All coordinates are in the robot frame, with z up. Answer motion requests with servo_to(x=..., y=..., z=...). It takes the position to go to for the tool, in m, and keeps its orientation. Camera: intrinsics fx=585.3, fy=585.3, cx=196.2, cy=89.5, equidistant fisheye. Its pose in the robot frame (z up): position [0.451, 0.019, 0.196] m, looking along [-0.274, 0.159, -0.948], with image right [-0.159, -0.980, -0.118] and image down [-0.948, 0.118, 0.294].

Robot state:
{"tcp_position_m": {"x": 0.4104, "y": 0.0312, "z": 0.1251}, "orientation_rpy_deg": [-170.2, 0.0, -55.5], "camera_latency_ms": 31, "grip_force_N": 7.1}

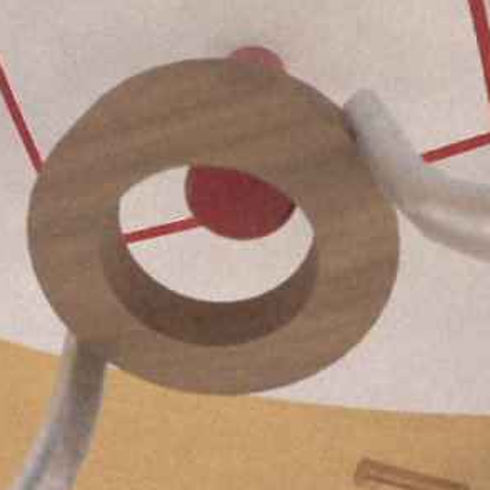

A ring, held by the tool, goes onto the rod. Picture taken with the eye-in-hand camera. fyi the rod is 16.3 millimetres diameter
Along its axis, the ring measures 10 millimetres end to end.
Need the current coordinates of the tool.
{"x": 0.4104, "y": 0.0312, "z": 0.1251}

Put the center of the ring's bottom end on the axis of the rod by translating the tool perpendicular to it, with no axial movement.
servo_to(x=0.4144, y=0.0271, z=0.1251)
